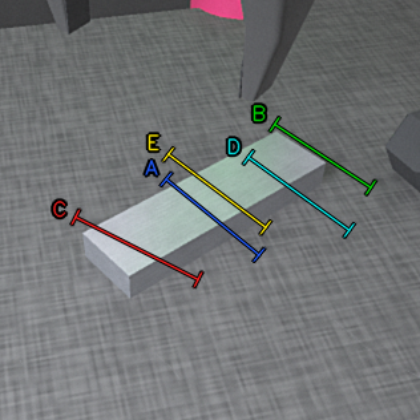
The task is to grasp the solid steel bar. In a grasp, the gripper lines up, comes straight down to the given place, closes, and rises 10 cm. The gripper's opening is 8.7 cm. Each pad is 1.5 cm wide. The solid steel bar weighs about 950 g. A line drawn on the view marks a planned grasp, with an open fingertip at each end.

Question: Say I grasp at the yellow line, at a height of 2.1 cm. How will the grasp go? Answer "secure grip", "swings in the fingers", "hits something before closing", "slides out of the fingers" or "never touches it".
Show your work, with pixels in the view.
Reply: Open fingertips: (168, 154) and (265, 227)
Way in: clear.
Between the pads: nothing. They close 0.3 cm short of it.
Answer: never touches it
